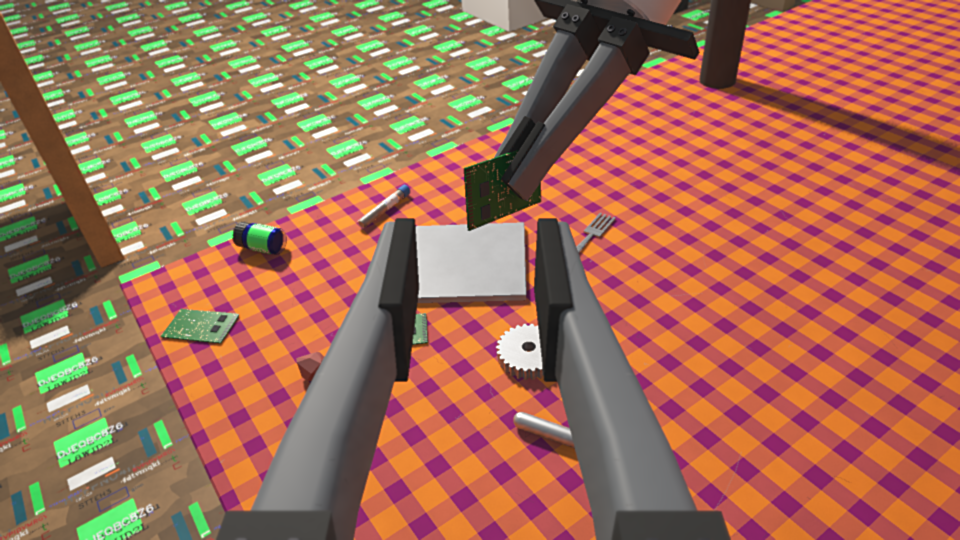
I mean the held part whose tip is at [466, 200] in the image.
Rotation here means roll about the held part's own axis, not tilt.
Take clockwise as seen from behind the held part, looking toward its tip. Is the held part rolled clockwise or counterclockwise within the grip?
clockwise

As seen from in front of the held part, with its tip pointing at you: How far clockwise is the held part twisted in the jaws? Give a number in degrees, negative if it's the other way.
-10

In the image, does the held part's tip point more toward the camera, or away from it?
toward
